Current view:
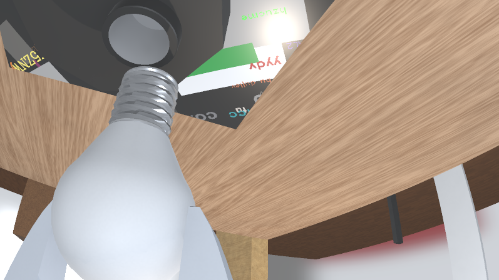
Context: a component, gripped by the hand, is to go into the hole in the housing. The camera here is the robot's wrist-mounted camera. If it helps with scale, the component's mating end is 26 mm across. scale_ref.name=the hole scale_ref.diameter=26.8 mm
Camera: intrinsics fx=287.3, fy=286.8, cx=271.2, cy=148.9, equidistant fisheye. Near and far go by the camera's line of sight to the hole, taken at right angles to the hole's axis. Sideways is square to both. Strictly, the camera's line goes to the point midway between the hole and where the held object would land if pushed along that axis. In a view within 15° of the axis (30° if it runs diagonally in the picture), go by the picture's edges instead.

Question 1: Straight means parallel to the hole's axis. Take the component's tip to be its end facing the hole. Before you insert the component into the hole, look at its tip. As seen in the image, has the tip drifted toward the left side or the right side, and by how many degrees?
The left side, 3.9 degrees
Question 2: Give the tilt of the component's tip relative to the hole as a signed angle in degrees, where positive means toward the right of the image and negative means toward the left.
-3.9°
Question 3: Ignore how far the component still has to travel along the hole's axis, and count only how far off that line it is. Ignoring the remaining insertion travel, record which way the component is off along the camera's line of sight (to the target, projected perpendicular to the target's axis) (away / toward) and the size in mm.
Away, 14.1 mm
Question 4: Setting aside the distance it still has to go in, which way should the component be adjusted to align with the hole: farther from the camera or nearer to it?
Nearer
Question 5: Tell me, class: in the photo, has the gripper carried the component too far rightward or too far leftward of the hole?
It has carried it too far rightward.
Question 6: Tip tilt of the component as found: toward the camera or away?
As found, the tip is tilted 5.0° toward the camera.
